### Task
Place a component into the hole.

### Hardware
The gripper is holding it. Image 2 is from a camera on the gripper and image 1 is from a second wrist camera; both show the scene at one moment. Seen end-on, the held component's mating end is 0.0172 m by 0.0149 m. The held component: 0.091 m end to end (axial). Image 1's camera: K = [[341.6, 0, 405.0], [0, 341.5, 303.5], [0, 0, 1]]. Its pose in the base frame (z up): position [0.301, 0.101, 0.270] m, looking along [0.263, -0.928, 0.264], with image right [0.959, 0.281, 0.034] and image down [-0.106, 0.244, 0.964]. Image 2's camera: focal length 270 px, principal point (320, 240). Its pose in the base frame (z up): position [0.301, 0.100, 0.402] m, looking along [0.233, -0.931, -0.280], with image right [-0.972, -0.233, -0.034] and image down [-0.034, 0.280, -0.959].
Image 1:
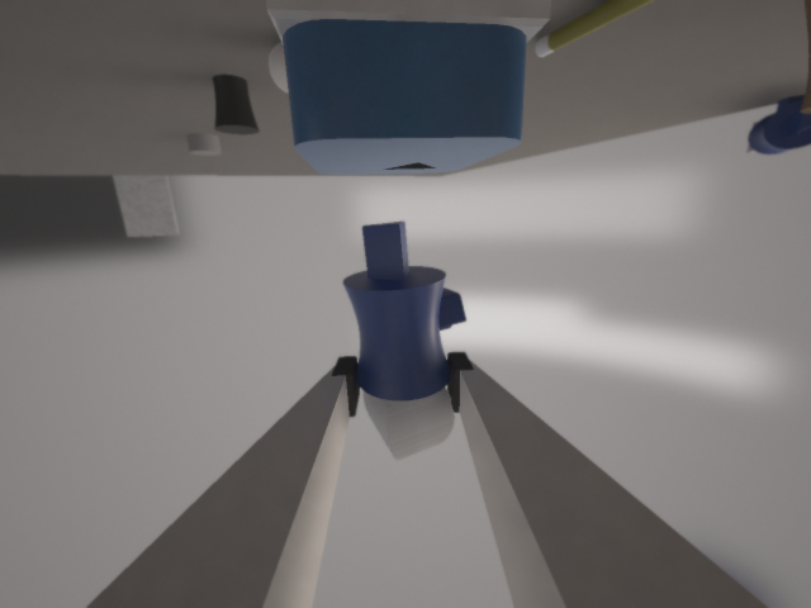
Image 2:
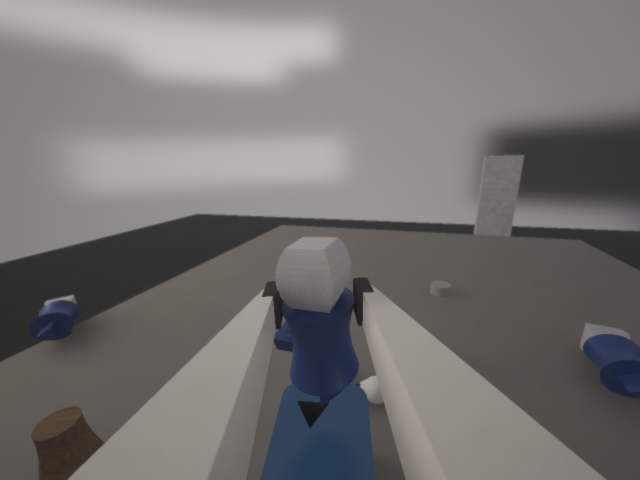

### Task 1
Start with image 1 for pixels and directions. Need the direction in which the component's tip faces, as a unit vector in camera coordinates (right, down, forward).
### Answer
[-0.08, -0.95, -0.29]
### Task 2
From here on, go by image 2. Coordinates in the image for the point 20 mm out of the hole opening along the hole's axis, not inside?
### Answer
(310, 384)
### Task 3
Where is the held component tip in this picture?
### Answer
(327, 394)
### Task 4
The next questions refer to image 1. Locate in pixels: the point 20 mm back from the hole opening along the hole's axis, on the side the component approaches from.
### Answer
(414, 223)
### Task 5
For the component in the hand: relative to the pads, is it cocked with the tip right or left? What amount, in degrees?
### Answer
left, 3°
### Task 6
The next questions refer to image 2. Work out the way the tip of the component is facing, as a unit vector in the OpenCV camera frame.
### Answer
[0.09, 0.96, 0.26]
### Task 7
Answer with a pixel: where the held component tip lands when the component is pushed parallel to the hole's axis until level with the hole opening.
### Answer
(328, 419)
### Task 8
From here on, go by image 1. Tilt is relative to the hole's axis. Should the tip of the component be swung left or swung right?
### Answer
It should be swung right.
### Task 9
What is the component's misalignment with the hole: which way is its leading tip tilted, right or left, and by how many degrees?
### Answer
Left, 3 degrees
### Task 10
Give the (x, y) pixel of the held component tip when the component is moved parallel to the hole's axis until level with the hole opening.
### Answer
(386, 165)
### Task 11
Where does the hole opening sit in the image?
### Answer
(412, 167)
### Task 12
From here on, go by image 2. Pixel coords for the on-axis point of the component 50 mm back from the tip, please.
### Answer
(319, 316)
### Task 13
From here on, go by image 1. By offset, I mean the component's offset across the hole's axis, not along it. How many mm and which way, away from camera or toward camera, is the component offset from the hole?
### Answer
7 mm toward the camera.
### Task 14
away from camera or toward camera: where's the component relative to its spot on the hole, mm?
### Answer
toward camera, 7 mm
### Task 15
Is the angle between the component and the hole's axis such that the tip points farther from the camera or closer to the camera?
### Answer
closer
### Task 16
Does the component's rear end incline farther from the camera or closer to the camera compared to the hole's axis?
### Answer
farther
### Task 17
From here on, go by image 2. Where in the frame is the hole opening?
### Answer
(312, 410)
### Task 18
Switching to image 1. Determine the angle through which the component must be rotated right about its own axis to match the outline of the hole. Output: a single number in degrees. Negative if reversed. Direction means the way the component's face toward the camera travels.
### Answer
-16
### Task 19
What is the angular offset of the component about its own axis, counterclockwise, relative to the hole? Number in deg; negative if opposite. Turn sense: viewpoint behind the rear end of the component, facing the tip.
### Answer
-16
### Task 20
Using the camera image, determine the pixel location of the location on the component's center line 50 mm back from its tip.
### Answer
(401, 351)
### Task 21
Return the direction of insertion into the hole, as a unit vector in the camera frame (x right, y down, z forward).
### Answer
[-0.03, -0.96, -0.26]
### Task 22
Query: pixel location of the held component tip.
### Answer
(388, 223)
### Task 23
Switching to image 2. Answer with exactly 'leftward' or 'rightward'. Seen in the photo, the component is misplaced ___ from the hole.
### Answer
rightward
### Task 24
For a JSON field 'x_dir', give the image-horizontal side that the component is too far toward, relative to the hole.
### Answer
right
